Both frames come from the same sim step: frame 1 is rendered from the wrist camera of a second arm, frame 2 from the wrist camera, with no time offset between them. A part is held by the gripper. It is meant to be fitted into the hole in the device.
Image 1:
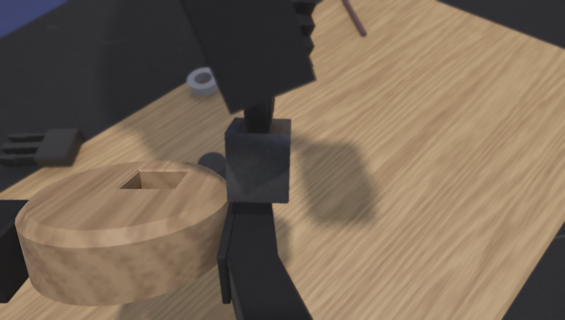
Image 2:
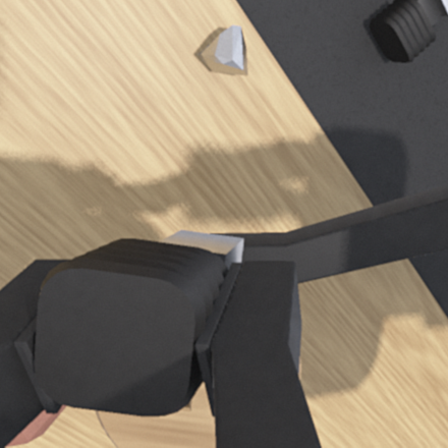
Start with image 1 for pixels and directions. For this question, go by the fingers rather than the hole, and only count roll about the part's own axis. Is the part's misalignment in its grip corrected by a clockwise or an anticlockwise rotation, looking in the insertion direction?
Anticlockwise

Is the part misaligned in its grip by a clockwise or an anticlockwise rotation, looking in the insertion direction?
Clockwise

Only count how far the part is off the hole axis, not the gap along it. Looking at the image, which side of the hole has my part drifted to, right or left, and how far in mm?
Right, 26.3 mm

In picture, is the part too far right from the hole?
Yes

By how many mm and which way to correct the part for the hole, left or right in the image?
26.3 mm left

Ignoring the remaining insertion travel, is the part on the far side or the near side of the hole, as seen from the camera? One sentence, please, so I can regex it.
It is on the near side.

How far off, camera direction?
16.6 mm too close to the camera.

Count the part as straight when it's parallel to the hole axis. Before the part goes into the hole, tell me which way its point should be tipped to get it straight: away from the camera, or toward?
Toward

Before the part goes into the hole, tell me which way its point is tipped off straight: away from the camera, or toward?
Away
